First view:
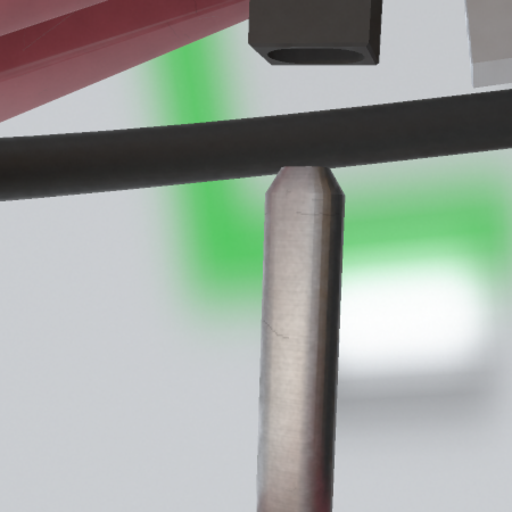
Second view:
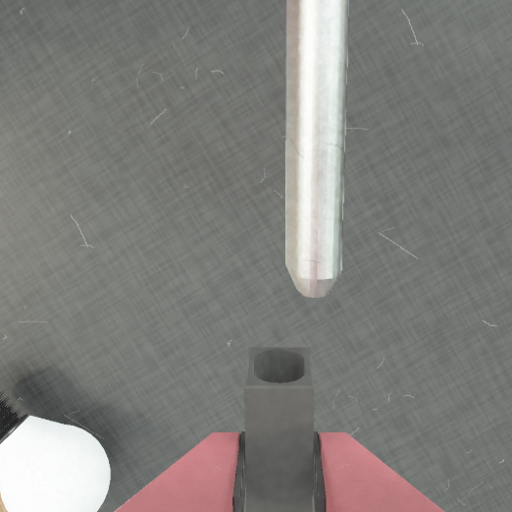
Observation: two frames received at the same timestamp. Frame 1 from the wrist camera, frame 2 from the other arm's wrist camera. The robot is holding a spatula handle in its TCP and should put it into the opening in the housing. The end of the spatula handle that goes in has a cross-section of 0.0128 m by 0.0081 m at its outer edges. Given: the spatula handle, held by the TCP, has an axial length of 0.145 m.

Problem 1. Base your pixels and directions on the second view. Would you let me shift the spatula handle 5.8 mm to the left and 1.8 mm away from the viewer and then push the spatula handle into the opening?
No. Roll the spatula handle 15.6° clockwise, as seen from its rear end. Then make that move, and guide it straight in.
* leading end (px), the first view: [305, 168]
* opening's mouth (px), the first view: [315, 56]
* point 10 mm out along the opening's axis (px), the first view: [312, 128]
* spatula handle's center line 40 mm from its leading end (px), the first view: [296, 426]
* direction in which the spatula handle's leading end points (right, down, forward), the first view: [0.03, -0.99, -0.12]
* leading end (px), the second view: [312, 290]
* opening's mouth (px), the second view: [279, 365]
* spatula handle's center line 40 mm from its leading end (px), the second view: [316, 45]
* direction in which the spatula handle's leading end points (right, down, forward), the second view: [0.00, 0.95, 0.30]
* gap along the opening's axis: 15.1 mm
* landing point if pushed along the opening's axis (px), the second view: [311, 370]
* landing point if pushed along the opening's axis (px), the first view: [310, 65]
